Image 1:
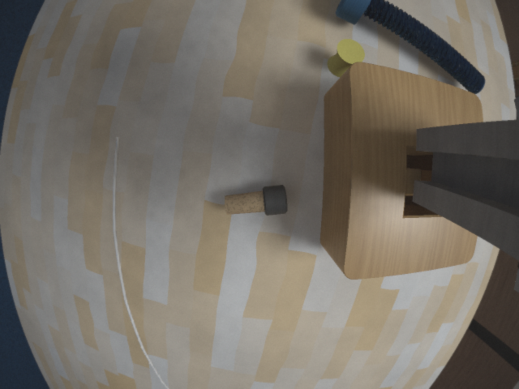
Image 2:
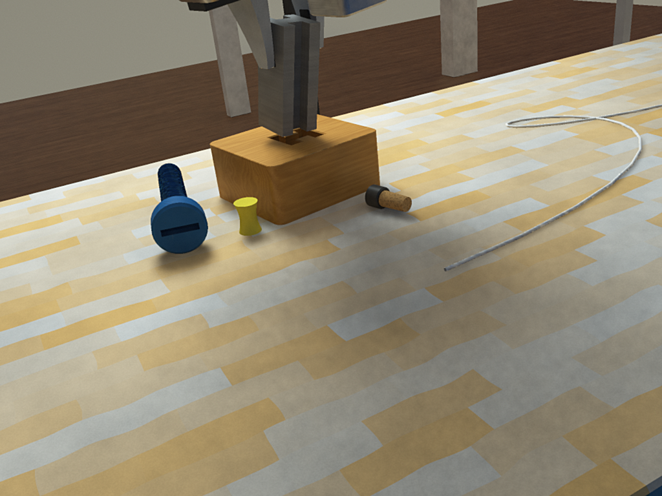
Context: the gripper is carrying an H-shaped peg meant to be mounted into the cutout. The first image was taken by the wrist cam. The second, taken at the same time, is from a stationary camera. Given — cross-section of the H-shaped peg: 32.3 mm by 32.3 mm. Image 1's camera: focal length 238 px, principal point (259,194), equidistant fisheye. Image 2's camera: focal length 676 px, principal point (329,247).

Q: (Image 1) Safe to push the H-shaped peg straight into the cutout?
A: Not yet. Tilt the H-shaped peg's tail end 5° toward the top of the picture and 8° away from the viewer, pivoting on its tip. Shift the H-shaped peg 7.9 mm toward the bottom of the picture and 0.7 mm away from the viewer. Then slide it straight in.
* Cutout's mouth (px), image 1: (431,183)
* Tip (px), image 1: (443,167)
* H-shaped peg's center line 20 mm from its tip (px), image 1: (469,172)
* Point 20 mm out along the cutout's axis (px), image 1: (458,186)
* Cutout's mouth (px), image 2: (296,135)
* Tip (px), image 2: (287,126)
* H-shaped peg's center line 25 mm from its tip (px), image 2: (287,95)
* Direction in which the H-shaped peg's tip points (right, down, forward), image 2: [-0.04, 0.87, 0.49]
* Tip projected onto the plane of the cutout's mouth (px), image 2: (289,138)
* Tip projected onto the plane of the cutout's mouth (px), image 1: (431,167)
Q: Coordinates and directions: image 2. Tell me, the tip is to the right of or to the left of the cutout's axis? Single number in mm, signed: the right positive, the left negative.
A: -6.2
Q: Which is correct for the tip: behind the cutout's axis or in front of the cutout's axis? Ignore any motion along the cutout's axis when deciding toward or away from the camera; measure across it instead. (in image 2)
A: In front
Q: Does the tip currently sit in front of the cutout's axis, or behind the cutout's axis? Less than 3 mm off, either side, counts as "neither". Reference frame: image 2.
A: In front
